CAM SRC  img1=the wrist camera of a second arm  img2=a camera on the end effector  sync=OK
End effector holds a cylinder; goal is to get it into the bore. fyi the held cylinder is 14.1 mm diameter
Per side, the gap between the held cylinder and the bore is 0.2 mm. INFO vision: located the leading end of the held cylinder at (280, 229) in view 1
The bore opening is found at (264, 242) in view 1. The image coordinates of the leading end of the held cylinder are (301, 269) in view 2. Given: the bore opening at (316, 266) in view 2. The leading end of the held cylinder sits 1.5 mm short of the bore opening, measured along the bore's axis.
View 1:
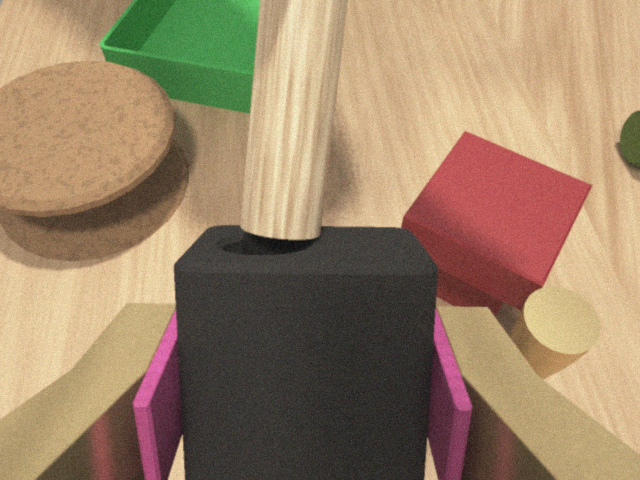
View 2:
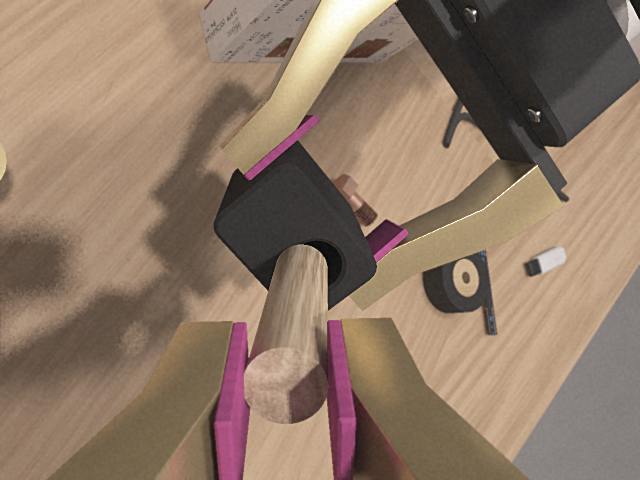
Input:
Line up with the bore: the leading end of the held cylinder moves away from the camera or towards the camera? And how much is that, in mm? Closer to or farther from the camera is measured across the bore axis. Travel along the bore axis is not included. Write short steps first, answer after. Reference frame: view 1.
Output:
View 1: tip at (280, 229), bore at (264, 242)
View 2: tip at (301, 269), bore at (316, 266)
Let g be the gap along the axis, d the offset away from view 1's camera, and s the offset to the right in view 1
s ≈ 2.8 mm
In view 1 it looks 2.2 mm out along the axis: 0.97 g + 0.24 d = 2.2
In view 2 it looks -4.0 mm across the axis (right is positive): -0.82 d - 0.57 s = -4.0
Solving: g = 1.5 mm, d = 2.9 mm
Answer: towards, 2.9 mm
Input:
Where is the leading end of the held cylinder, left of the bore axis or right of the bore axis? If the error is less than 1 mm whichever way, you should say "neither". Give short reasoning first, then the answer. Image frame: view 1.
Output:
Tip at (280, 229), bore at (264, 242)
Gap along the axis ≈ 1.5 mm
Pushed straight in, it lands at (280, 238)
Its miss has a component of 15.9 px right
Scale that way ≈ 5.75 px/mm
Offset = 15.9 / 5.75 = 2.8 mm
Answer: right
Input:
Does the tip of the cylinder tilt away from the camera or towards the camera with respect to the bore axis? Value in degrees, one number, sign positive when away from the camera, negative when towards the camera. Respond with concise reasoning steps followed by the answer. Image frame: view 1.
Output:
If it were straight, the cylinder would be seen about 77° from end-on
It's seen about 78° from end-on
Its back end leans 78 - 77 = 1° away from the camera, so its tip points towards the camera
Answer: -1
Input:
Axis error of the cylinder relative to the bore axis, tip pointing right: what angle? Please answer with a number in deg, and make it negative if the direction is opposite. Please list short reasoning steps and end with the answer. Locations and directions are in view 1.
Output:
Tip at (280, 229)
30 mm back along its center line: (298, 52)
If it were straight, that would be at (279, 51)
The difference has a component of 19.1 px right
At about 6.09 px/mm, that's 19.1 / 6.09 = 3.1 mm
Its back end leans asin(3.1 / 30) = 6° that way, so its tip points left
Answer: -6
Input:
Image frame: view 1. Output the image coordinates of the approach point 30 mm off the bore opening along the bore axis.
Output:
(262, 59)
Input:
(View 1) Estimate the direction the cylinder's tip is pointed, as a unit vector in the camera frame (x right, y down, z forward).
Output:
[-0.11, 0.97, 0.22]
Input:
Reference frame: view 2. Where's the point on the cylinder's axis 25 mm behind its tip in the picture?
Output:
(296, 304)
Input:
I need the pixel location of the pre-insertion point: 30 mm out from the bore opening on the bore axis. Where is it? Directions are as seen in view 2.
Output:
(324, 317)
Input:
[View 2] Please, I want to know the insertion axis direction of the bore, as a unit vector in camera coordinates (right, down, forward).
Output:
[-0.07, -0.33, 0.94]
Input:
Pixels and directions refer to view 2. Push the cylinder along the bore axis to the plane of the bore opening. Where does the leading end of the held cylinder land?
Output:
(301, 267)
